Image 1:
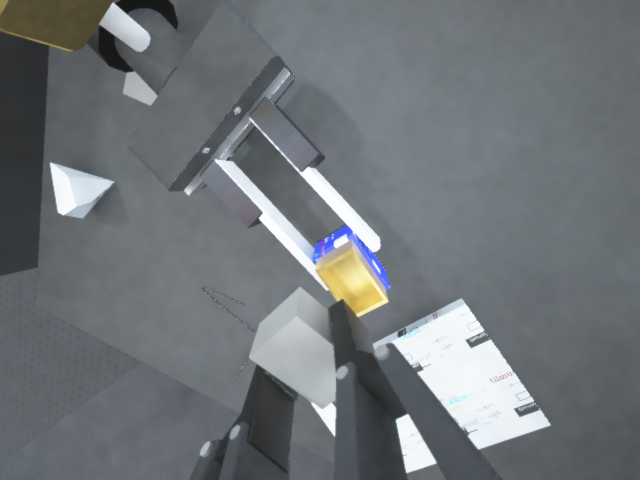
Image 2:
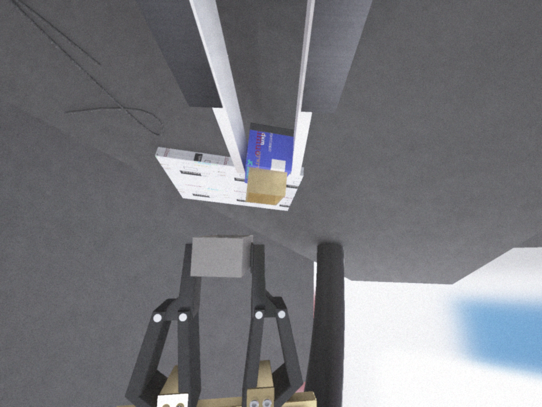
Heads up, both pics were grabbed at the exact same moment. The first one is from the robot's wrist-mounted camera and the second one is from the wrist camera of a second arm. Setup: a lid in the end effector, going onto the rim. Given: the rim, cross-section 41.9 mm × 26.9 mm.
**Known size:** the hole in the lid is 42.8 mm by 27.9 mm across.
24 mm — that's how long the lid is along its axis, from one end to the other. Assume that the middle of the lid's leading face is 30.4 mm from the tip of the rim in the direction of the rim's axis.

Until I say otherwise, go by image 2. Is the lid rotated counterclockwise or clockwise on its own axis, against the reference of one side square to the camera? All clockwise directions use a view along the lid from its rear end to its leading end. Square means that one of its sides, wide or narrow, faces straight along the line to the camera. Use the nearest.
counterclockwise
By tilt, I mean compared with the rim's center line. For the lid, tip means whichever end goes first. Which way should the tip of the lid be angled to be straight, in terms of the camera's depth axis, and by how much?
Away from the camera, 4.0°
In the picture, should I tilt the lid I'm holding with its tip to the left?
No
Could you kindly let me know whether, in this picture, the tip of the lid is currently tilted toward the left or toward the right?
The tip is tilted toward the left.
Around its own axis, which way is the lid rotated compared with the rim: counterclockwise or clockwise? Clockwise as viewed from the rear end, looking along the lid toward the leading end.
counterclockwise
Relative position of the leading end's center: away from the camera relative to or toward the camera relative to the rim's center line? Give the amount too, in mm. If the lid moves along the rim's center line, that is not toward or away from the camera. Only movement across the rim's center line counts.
toward, 3 mm
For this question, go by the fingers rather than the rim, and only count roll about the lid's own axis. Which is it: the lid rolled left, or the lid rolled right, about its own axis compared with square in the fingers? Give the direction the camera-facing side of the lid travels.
left
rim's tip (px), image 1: (351, 286)
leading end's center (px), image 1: (311, 331)
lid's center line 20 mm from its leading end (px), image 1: (310, 360)
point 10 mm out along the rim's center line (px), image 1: (351, 295)
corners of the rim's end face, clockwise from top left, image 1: (314, 270), (351, 248), (388, 301), (351, 320)
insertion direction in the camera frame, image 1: [0.10, -0.34, 0.94]
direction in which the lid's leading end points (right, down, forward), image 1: [0.00, -0.35, 0.94]
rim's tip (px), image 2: (263, 199)
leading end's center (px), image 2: (227, 235)
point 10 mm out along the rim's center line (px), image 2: (261, 212)
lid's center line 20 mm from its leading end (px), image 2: (225, 264)
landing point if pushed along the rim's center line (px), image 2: (232, 194)
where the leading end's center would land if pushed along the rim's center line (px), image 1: (317, 299)
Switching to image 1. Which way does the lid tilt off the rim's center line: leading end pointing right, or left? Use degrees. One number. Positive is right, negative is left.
-5.9
